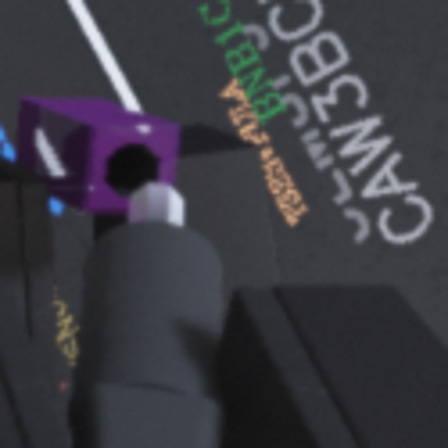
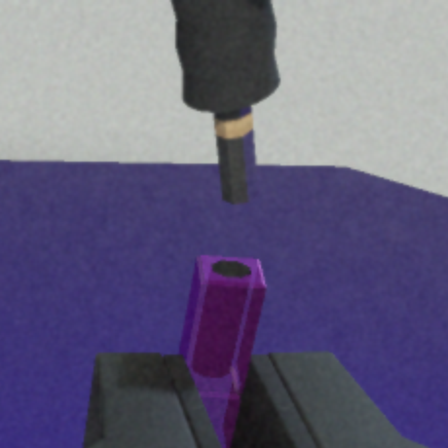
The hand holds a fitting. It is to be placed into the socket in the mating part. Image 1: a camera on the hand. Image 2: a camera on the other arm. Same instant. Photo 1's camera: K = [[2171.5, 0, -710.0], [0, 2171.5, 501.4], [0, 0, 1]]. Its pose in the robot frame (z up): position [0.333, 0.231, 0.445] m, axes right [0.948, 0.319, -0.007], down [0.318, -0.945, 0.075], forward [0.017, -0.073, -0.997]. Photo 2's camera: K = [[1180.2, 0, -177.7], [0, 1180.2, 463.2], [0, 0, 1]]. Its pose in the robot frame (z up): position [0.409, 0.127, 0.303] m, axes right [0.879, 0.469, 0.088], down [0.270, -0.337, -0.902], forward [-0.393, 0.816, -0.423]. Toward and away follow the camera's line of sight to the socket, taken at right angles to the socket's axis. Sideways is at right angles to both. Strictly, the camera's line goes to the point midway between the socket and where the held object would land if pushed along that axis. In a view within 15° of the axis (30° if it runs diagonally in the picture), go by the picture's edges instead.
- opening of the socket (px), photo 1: (132,169)
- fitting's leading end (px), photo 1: (154,206)
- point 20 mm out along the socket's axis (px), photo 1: (216,206)
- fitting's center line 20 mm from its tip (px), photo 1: (150,313)
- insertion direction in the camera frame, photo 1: [0.07, -0.27, 0.96]
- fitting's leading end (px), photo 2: (240,193)
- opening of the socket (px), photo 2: (231,269)
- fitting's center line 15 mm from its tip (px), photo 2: (228,70)
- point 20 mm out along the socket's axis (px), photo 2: (268,92)
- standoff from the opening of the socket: 9.6 mm
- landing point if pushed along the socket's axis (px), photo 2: (223,274)
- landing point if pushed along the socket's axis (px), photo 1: (118,189)

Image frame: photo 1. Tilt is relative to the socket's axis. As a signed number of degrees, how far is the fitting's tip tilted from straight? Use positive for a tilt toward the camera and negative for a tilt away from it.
-9°

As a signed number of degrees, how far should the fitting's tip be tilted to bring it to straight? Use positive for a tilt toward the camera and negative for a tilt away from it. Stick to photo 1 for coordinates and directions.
+9°

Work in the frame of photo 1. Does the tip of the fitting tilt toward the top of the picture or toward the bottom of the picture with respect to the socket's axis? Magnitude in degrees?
19° up

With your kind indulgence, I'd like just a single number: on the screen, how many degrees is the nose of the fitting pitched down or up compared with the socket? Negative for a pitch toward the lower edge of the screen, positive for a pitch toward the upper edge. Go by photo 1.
+19°

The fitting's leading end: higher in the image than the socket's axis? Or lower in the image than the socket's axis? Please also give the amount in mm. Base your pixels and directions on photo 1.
1.8 mm lower

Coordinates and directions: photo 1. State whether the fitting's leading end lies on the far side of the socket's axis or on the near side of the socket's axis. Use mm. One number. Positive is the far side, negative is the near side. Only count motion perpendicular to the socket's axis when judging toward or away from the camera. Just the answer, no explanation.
-0.3

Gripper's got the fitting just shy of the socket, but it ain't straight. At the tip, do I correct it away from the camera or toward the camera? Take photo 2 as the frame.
Toward

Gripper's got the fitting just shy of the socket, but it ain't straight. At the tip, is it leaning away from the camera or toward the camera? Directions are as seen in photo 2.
Away
